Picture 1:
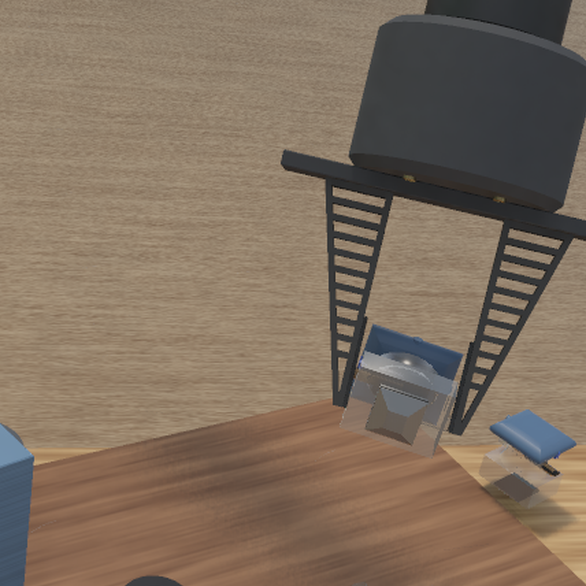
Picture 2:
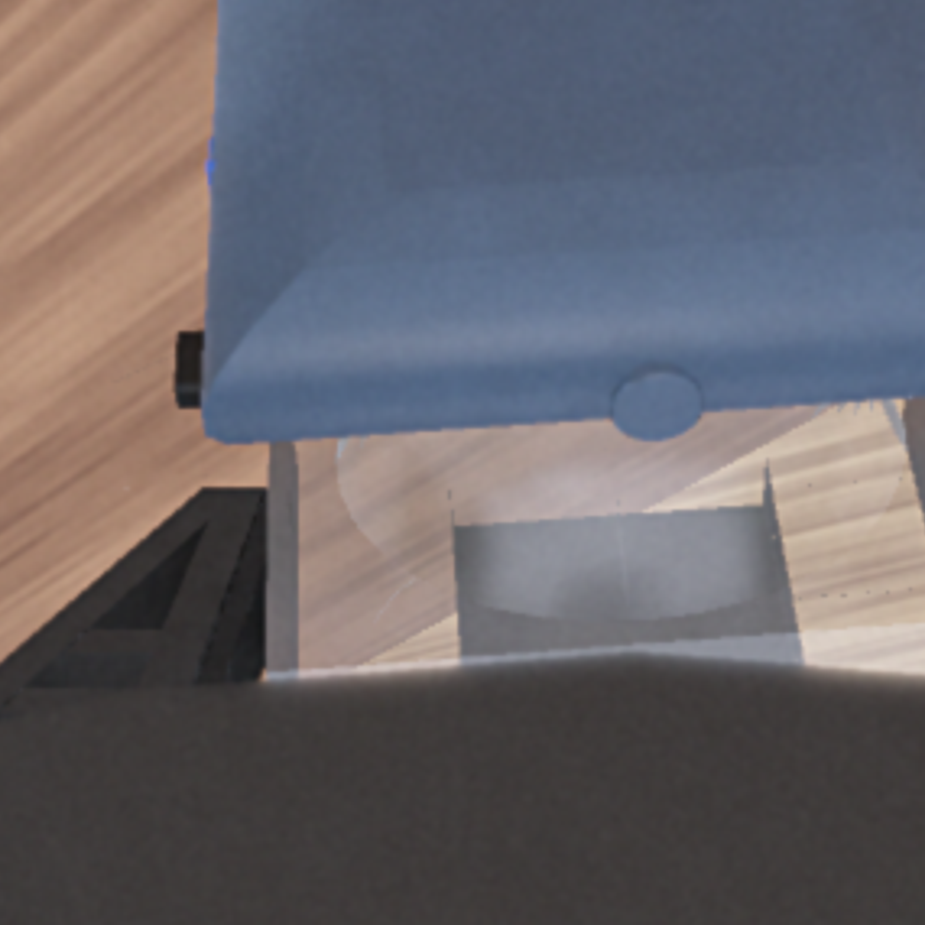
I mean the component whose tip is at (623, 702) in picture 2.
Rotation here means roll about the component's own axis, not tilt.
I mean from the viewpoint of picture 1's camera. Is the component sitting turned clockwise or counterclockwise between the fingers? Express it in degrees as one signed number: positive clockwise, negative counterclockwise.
5.6
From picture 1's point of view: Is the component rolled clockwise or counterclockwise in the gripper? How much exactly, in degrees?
clockwise, 5.6°
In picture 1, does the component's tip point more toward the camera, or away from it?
toward
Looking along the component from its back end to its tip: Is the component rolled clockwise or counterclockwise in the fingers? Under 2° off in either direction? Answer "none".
counterclockwise
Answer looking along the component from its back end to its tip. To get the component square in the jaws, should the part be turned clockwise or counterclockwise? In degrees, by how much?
clockwise, 5.6°
